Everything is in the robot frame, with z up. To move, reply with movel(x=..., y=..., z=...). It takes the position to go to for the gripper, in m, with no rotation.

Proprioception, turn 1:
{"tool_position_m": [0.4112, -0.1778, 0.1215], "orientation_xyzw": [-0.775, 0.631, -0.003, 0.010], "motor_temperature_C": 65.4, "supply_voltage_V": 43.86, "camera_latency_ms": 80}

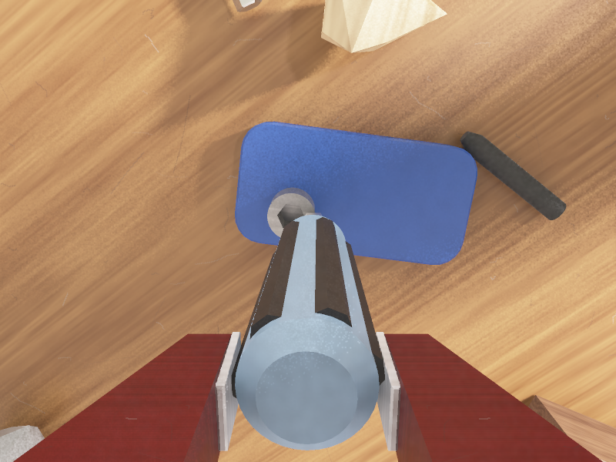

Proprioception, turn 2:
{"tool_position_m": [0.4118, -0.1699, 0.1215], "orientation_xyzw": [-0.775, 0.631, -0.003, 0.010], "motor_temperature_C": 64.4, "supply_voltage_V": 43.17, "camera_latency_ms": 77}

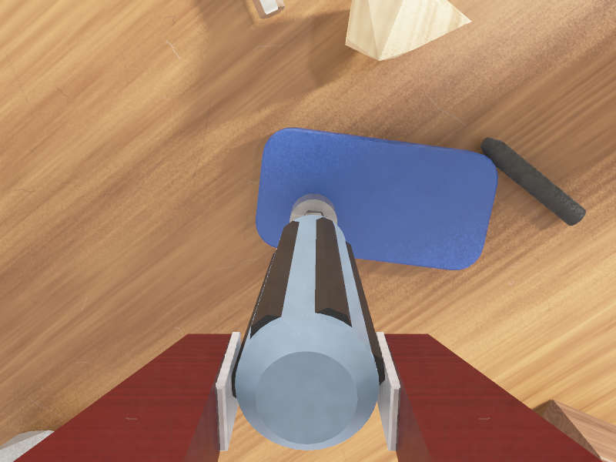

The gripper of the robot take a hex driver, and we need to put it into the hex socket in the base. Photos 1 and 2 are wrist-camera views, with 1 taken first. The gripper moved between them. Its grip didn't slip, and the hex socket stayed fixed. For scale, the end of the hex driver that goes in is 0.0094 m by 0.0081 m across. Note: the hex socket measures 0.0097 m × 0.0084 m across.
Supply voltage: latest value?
43.17 V
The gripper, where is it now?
[0.4118, -0.1699, 0.1215]
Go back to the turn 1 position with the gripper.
movel(x=0.4112, y=-0.1778, z=0.1215)
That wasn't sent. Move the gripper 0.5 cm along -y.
movel(x=0.4118, y=-0.1749, z=0.1215)
